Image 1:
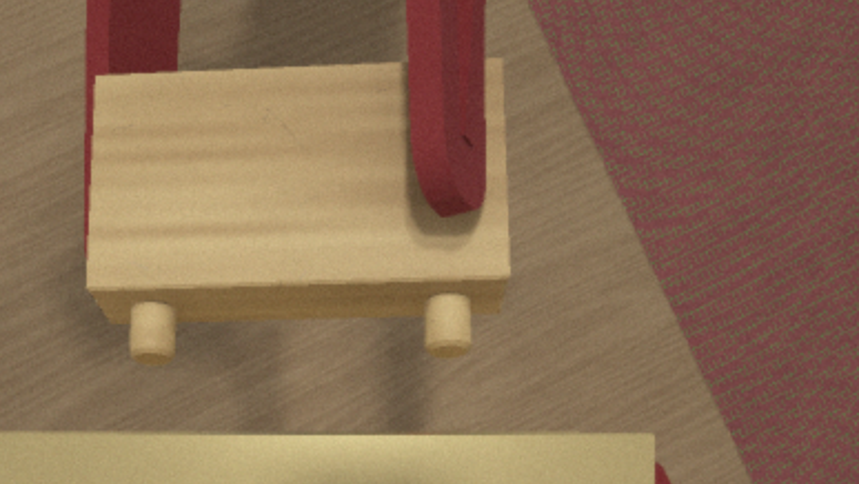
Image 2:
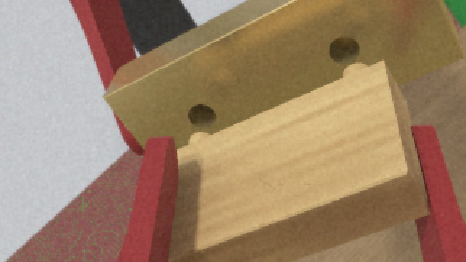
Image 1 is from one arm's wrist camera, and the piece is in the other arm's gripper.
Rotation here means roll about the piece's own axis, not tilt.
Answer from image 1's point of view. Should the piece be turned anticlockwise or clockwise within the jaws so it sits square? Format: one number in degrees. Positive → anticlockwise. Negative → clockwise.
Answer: 26.3

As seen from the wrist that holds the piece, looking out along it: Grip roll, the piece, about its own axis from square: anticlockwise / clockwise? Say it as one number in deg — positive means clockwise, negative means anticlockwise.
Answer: -26.3

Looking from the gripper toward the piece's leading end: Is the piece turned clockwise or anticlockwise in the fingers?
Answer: anticlockwise
